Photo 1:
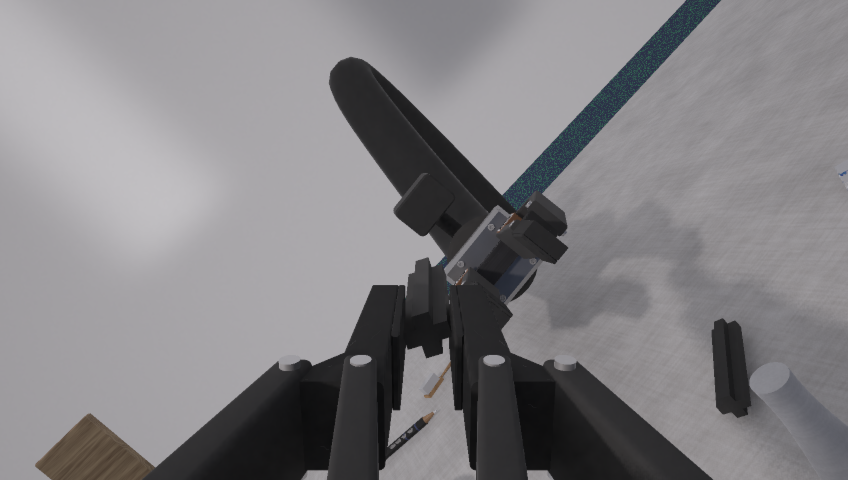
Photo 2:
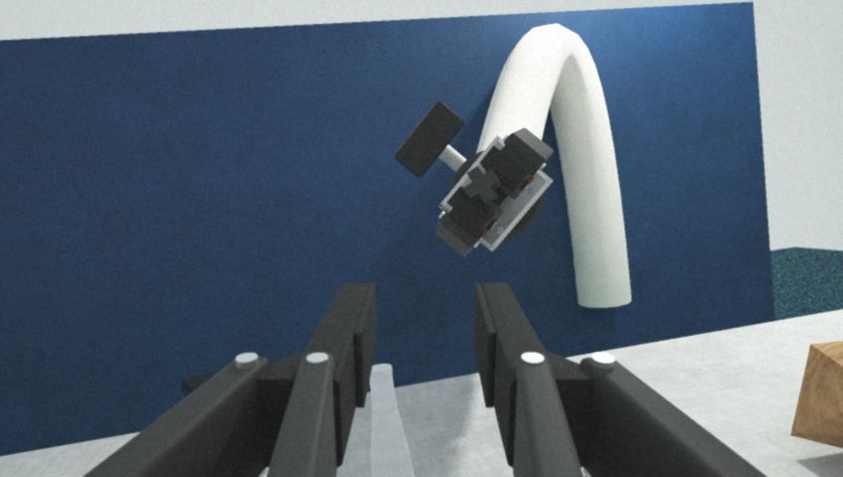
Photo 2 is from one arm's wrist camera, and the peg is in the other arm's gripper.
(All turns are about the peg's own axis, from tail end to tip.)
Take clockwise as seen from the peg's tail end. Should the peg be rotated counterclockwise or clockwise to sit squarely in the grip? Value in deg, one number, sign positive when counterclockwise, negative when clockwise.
-18
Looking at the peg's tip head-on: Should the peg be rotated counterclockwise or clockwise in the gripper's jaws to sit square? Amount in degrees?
18° counterclockwise
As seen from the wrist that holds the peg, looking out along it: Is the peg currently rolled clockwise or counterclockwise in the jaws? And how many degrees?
18° counterclockwise
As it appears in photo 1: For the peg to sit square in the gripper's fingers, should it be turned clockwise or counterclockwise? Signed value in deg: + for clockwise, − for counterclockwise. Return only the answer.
18
